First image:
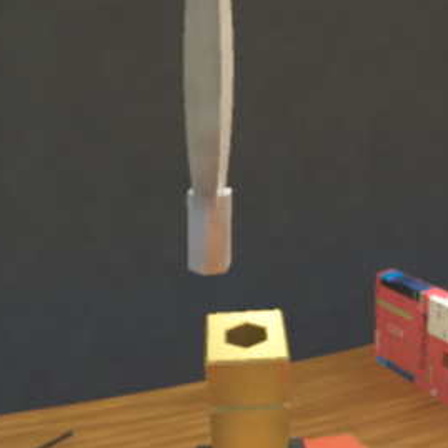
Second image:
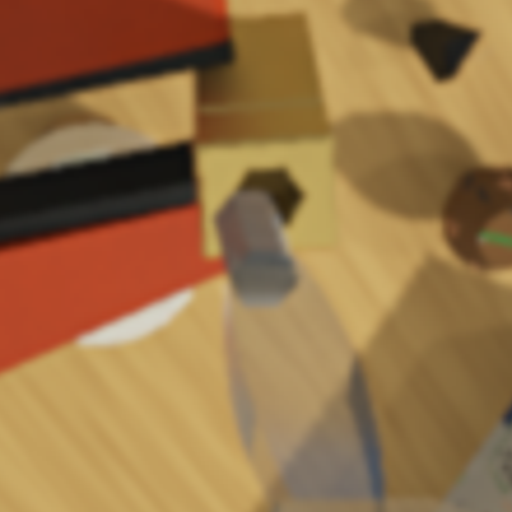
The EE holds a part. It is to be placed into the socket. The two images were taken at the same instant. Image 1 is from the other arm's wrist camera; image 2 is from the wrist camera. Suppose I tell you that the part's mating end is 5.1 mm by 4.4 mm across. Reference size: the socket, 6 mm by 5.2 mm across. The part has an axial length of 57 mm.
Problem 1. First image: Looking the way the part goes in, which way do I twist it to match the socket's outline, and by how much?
Counterclockwise, 10°
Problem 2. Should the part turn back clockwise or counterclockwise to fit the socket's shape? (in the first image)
counterclockwise
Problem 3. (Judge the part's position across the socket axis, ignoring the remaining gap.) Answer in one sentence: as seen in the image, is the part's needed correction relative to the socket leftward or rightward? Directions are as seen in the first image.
Its needed correction is rightward.
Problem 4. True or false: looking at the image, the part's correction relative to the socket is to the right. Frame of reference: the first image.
True
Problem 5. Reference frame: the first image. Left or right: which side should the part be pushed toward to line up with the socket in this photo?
right
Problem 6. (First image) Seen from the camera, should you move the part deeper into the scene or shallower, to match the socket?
Deeper
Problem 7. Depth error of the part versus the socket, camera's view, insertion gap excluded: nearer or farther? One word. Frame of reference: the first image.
nearer
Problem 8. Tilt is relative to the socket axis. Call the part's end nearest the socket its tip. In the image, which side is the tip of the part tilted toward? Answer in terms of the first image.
Left
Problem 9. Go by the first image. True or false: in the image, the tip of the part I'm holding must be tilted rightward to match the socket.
True
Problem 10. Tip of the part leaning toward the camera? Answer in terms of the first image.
Yes
